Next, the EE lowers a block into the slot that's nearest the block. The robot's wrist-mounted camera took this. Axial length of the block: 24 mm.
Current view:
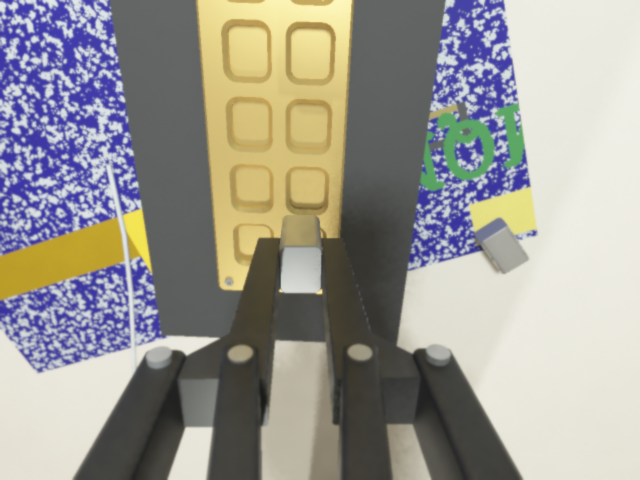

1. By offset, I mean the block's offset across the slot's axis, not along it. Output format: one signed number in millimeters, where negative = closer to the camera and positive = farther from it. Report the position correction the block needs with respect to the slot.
-1.3

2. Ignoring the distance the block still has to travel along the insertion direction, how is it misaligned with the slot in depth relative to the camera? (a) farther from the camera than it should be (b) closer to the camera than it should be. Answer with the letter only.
a

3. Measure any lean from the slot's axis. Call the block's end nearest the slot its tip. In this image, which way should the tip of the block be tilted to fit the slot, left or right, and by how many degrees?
Right, 3.2 degrees

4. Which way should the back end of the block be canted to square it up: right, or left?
It should be canted left.

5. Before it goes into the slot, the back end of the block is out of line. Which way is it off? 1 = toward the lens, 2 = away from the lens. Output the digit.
1

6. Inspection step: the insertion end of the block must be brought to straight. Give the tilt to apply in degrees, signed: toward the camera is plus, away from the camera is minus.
1.8°
